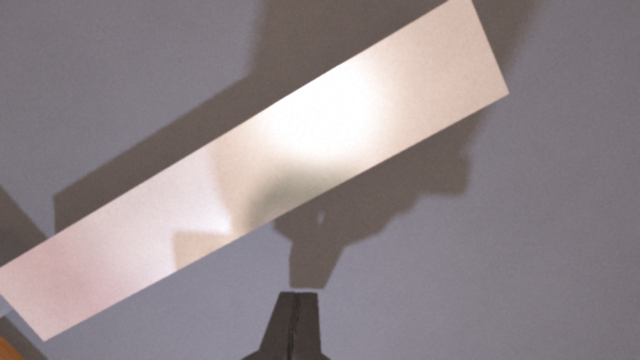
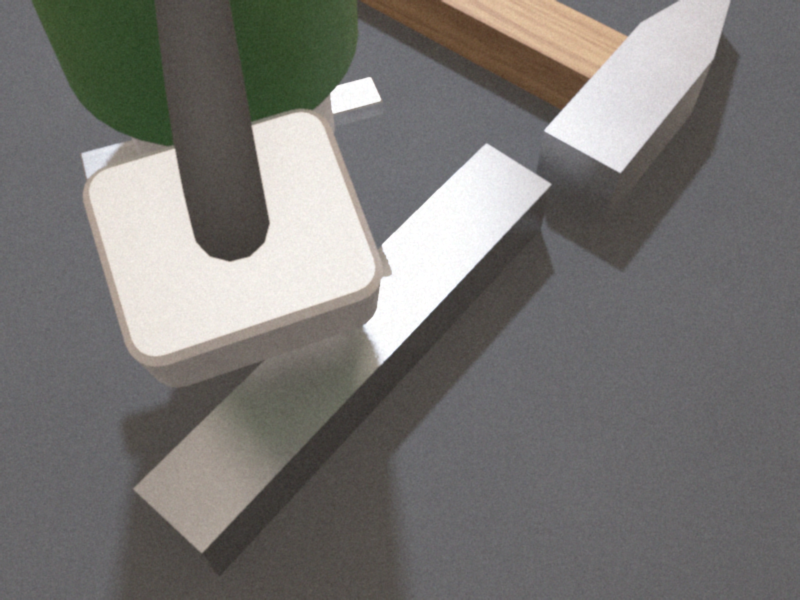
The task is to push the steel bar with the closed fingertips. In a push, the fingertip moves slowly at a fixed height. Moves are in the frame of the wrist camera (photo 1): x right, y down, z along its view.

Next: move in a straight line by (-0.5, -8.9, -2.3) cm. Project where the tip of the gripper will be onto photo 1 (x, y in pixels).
(277, 44)

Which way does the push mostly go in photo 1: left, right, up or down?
up

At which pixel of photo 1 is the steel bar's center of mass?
(234, 182)

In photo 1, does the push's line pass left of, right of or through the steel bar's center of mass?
Right of it

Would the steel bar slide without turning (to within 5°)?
No.

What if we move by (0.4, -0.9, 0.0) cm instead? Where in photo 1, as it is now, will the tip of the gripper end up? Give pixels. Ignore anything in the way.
(310, 284)

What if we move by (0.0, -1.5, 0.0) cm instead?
(298, 267)
